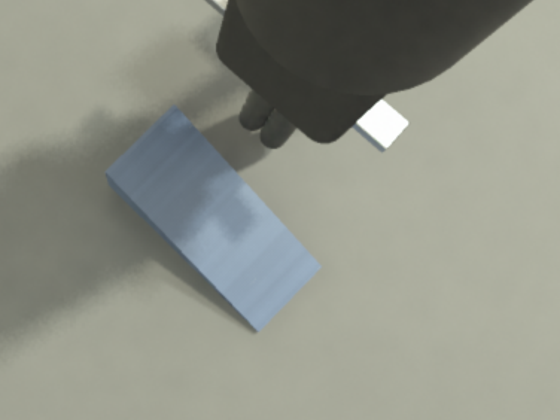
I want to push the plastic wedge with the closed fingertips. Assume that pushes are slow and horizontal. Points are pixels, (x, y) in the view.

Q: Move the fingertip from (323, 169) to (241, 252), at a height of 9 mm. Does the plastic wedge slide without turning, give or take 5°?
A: No.
